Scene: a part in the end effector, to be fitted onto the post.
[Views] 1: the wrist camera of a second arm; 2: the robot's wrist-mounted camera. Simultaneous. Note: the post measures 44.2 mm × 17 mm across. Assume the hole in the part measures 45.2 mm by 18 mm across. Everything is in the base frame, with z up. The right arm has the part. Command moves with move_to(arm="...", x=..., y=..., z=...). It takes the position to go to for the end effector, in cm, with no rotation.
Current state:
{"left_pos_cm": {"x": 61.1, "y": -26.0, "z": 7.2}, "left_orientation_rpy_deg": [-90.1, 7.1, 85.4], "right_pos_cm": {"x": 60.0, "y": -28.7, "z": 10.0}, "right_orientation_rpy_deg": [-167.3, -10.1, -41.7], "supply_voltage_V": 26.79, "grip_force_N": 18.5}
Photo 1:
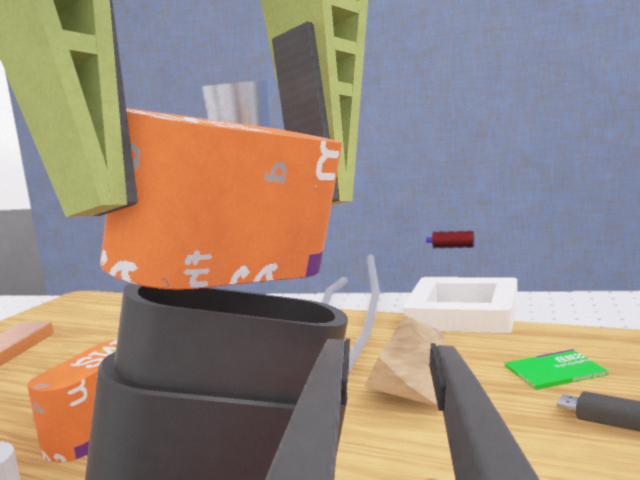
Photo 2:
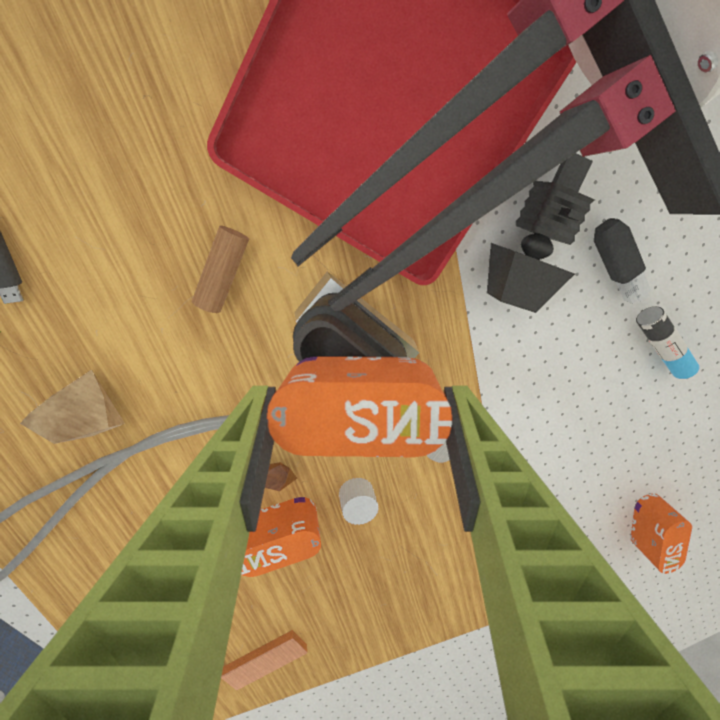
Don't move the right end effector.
move_to(arm="right", x=60.0, y=-28.7, z=10.0)
